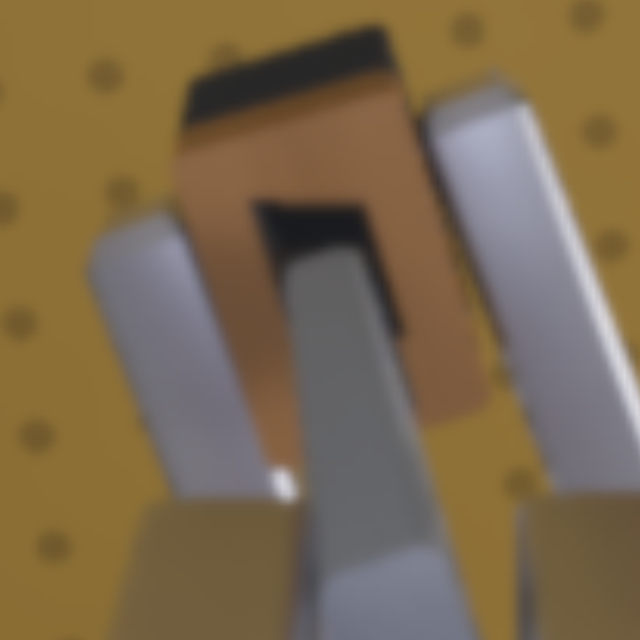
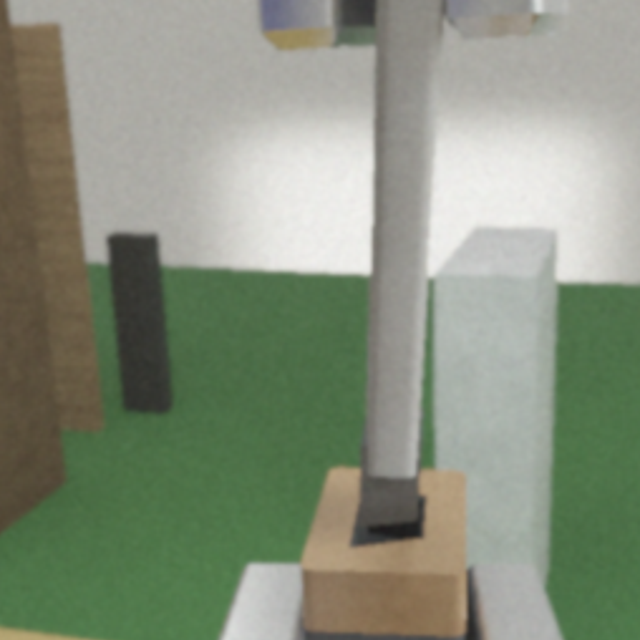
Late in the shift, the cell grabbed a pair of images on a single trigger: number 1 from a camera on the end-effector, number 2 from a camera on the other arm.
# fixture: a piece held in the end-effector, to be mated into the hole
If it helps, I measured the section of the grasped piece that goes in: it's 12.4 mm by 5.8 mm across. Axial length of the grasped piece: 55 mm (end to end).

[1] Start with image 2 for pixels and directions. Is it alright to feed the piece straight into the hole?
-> Not yet. Swing the piece's back end 3 deg left, pivoting on its tip. Shift the piece 2 mm farther from the camera. Then slide it straight in.
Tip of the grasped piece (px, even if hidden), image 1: x=342, y=317
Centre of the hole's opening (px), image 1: x=333, y=285
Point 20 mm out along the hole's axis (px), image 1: x=339, y=391
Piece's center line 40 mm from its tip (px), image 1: x=397, y=572
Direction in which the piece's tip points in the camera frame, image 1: [-0.12, -0.15, 0.98]
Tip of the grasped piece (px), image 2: x=390, y=500
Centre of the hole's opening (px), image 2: x=390, y=515
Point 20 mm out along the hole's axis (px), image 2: x=389, y=333
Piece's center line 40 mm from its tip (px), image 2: x=407, y=105
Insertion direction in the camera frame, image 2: [0.01, 0.96, 0.28]
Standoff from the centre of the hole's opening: 2 mm
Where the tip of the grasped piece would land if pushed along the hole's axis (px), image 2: x=390, y=522
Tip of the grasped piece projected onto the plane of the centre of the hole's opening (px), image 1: x=341, y=305
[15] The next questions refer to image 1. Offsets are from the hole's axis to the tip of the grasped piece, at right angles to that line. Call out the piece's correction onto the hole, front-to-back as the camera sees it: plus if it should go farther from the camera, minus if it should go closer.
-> -1 mm
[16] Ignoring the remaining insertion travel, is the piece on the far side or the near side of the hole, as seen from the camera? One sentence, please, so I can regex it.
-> It is on the far side.
